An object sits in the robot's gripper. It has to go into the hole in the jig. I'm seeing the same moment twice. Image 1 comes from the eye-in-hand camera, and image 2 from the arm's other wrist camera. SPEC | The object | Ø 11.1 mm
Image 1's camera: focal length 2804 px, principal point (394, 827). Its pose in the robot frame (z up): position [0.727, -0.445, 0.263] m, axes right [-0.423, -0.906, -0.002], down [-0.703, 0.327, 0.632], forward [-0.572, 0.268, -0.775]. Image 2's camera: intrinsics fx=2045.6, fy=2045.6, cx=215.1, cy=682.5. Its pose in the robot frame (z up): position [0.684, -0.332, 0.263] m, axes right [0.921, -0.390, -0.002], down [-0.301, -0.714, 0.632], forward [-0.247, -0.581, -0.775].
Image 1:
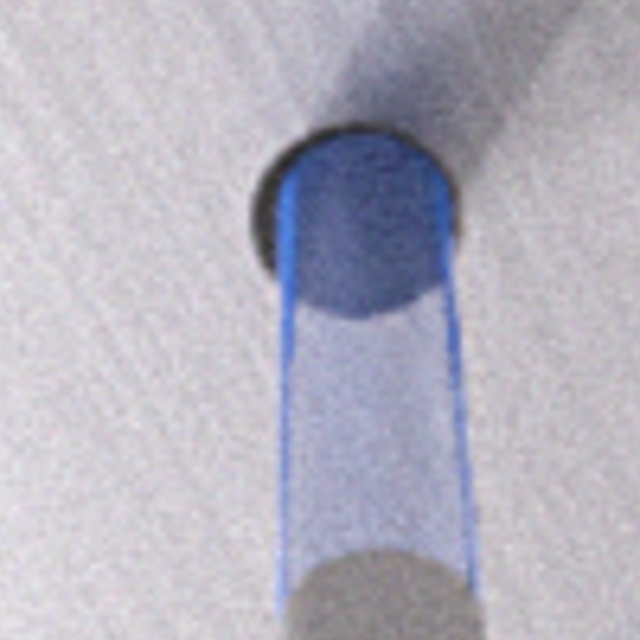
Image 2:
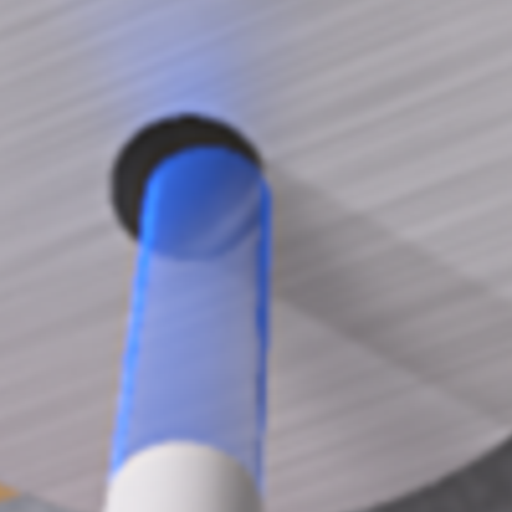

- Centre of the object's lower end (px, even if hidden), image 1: (364, 204)
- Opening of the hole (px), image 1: (357, 223)
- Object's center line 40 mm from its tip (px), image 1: (378, 561)
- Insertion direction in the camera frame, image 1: [0.00, -0.63, 0.78]
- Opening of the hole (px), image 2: (188, 189)
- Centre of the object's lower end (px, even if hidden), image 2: (209, 200)
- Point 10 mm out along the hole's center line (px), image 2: (187, 241)
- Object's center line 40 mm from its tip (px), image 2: (189, 456)
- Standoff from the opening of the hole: 1.0 mm
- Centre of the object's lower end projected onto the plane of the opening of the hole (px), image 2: (209, 195)
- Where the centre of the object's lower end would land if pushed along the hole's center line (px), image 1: (364, 197)

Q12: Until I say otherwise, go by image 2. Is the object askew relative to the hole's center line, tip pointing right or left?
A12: Right

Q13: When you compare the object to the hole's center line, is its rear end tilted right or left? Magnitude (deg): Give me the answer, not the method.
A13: Left, 2°

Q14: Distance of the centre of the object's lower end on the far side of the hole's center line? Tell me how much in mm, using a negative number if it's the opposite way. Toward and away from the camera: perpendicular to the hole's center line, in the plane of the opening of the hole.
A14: +0.5

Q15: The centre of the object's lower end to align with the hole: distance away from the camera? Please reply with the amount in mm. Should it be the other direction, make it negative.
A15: -0.5

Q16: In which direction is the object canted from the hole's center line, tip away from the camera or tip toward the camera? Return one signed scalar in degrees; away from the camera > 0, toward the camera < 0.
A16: -2

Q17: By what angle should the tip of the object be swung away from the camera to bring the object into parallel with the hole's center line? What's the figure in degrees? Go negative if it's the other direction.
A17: +2

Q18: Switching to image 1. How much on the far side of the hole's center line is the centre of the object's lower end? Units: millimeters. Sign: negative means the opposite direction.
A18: -1.9

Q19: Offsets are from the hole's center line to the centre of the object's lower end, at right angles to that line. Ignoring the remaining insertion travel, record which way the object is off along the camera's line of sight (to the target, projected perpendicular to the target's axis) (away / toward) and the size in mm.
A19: Toward, 1.9 mm
